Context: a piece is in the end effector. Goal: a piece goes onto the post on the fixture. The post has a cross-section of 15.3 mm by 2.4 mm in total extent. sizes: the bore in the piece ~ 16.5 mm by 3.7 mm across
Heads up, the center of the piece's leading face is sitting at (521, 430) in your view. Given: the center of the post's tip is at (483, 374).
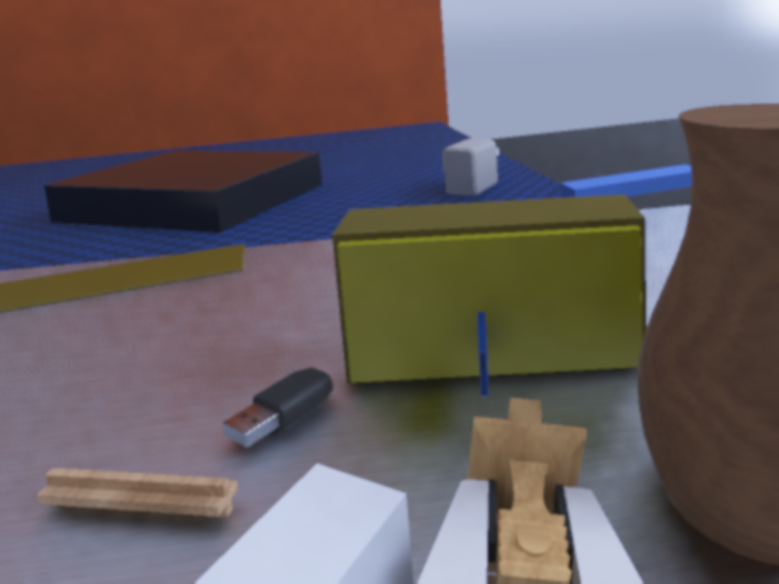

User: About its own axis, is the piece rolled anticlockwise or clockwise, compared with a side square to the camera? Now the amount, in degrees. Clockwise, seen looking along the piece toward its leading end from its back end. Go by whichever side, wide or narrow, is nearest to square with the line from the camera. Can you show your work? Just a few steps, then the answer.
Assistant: Across its leading end, its midline runs from (506, 429) to (535, 432)
Square to the camera, that would run from (506, 431) to (536, 430)
So it's rolled about 9° clockwise
=> 9° clockwise
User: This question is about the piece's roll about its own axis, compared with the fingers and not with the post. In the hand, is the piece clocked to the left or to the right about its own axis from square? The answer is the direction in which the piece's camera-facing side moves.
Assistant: Right
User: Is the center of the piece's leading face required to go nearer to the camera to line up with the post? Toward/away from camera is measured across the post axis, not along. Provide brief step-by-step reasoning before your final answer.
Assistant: Leading end at (521, 430), post at (483, 374)
Gap along the axis ≈ 26.1 mm
Pushed straight on, it lands at (514, 375)
Its miss has a component of 2.4 px further from the camera
Scale that way ≈ 3.01 px/mm
Offset = 2.4 / 3.01 = 0.8 mm
=> Yes
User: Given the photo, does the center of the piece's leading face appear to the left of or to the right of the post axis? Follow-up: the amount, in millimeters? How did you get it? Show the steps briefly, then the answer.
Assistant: Leading end at (521, 430), post at (483, 374)
Gap along the axis ≈ 26.1 mm
Pushed straight on, it lands at (514, 375)
Its miss has a component of 31.1 px to the right
Scale that way ≈ 3.26 px/mm
Offset = 31.1 / 3.26 = 9.5 mm
=> 9.5 mm right
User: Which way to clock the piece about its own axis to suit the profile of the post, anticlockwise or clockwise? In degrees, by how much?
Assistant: 9° anticlockwise
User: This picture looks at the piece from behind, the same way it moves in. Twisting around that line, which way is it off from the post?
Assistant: Clockwise.
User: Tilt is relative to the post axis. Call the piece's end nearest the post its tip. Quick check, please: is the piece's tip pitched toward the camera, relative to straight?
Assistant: Yes
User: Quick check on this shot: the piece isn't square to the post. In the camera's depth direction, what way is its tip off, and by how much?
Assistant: Toward the camera, 7°
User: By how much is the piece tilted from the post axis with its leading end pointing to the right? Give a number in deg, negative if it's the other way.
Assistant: 3
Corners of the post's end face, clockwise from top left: (480, 353), (484, 353), (486, 395), (482, 396)
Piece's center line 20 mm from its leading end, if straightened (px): (527, 487)
